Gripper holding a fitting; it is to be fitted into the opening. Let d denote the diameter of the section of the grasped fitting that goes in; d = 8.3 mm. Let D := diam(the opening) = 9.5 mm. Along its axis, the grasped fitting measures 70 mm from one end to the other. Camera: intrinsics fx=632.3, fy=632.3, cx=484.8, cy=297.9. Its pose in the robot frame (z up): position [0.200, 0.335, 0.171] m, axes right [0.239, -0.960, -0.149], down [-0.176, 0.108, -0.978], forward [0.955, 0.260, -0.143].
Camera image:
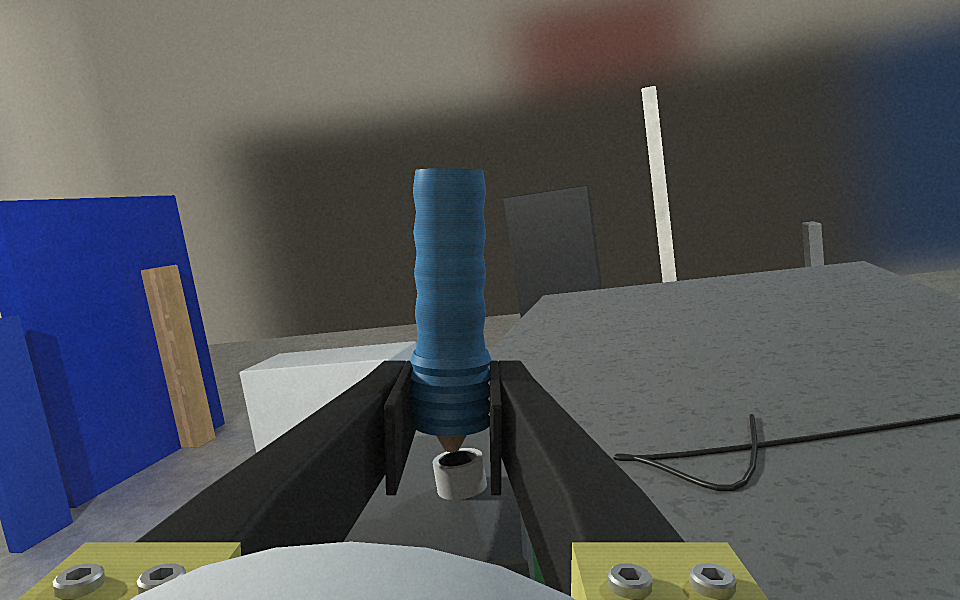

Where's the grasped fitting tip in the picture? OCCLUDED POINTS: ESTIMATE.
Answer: (451, 449)
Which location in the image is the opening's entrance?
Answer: (457, 458)
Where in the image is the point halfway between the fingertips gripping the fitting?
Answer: (452, 396)
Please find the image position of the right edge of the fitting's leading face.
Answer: (459, 449)
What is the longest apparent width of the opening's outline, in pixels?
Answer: 37 px
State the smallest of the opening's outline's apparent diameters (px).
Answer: 14 px
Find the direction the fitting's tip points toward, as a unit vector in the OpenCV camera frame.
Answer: [0.00, 0.99, 0.14]
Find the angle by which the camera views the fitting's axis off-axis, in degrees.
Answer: 68.3°
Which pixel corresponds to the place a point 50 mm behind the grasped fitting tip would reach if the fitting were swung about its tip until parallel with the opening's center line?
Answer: (419, 257)
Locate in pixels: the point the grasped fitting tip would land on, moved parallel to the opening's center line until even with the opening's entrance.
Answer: (453, 460)
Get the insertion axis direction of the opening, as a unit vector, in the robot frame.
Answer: [0.00, 0.00, -1.00]
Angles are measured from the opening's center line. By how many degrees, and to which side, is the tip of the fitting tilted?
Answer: 8.5° to the left
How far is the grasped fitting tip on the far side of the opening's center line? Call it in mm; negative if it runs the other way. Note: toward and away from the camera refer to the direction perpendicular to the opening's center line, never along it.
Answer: -1.1
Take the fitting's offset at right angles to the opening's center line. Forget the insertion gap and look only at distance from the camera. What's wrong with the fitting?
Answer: Too close to the camera.
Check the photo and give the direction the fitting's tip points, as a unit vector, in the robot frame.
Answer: [-0.04, 0.14, -0.99]
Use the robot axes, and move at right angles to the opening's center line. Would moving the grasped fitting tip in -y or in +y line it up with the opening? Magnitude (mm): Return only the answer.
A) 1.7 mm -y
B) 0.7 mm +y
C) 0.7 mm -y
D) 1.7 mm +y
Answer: C
